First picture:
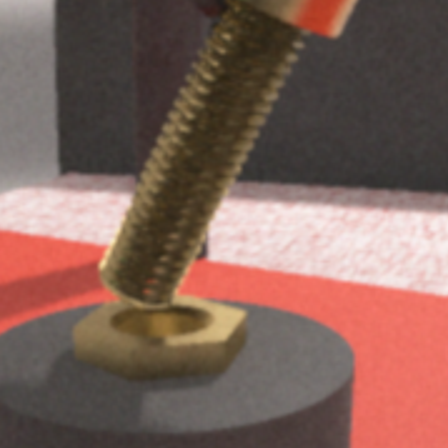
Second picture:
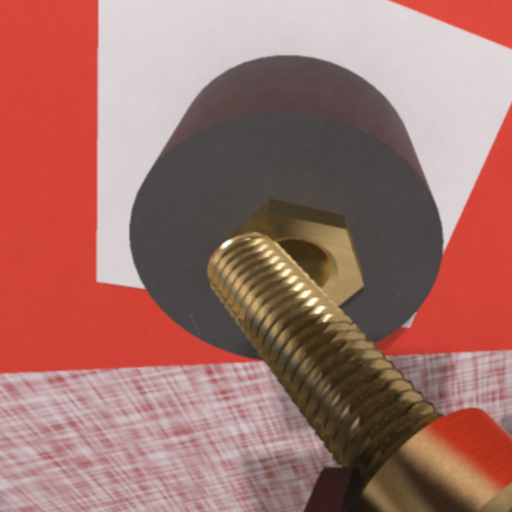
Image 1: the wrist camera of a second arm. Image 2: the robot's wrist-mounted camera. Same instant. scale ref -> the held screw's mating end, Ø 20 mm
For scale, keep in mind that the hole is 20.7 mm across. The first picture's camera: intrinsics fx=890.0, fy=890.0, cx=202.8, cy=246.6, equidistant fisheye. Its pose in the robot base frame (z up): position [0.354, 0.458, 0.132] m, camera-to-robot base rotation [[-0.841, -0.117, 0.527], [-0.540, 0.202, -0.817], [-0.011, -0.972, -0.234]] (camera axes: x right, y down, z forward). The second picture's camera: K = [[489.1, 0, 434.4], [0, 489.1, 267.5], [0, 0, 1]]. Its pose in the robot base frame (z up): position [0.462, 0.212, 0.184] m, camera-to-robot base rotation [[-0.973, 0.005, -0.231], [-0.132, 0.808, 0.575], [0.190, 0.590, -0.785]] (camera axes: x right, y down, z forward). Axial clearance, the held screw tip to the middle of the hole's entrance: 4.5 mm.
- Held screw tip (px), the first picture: (135, 286)
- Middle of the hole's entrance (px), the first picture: (161, 319)
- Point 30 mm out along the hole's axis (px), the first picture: (158, 191)
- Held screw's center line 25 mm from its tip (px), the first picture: (176, 201)
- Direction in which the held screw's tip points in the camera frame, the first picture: [-0.41, 0.81, 0.43]
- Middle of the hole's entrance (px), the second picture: (294, 273)
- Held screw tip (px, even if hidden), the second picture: (244, 264)
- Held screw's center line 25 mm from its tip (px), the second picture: (287, 315)
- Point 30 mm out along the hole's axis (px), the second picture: (289, 349)
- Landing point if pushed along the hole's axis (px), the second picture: (246, 254)
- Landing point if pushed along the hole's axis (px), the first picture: (135, 304)
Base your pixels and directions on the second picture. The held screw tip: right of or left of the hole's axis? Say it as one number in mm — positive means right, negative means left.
-13.2
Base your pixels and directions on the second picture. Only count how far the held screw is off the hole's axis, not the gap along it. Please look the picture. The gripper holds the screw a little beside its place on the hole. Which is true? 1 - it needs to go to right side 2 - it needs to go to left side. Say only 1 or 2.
1
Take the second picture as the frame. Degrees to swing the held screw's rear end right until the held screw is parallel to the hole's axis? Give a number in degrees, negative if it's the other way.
-28
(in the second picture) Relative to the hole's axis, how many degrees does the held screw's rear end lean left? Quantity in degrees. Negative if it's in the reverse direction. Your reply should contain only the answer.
-28
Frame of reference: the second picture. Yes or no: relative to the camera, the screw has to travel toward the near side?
No
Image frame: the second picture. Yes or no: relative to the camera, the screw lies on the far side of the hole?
No
